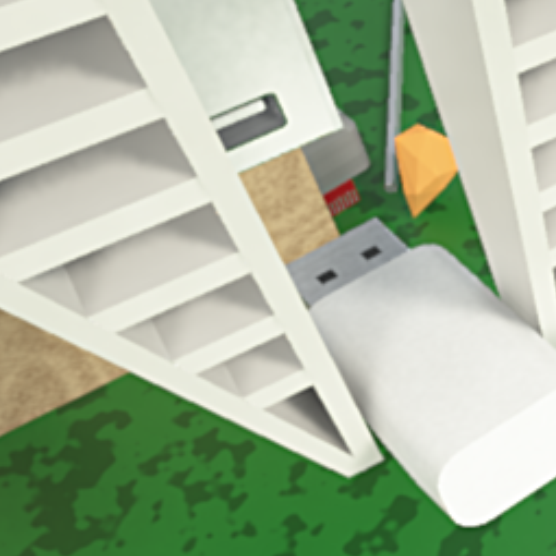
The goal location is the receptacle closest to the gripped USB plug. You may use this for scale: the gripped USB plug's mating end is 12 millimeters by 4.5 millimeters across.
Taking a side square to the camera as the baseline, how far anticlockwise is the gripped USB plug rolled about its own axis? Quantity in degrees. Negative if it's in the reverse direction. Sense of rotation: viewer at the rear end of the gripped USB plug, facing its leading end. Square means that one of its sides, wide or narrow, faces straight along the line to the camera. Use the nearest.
-14.5
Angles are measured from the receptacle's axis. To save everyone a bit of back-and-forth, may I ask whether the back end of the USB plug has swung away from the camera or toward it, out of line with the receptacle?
Toward
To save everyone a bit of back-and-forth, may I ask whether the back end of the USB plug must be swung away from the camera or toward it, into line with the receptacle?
Away
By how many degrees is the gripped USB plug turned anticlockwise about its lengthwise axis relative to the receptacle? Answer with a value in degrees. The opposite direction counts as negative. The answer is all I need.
0.0
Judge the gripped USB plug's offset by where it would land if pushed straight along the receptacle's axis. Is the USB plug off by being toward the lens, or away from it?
Toward the lens, 4 mm.
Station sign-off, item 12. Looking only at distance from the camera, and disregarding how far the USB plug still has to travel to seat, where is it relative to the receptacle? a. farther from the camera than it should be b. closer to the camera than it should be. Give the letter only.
b
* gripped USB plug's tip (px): (334, 257)
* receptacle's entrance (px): (233, 128)
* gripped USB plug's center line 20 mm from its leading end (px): (418, 344)
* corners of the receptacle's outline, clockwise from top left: (176, 133), (272, 93), (286, 123), (193, 164)
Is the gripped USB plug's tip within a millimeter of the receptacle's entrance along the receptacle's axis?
no
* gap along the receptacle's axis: 32 mm
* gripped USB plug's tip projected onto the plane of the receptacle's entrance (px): (222, 103)
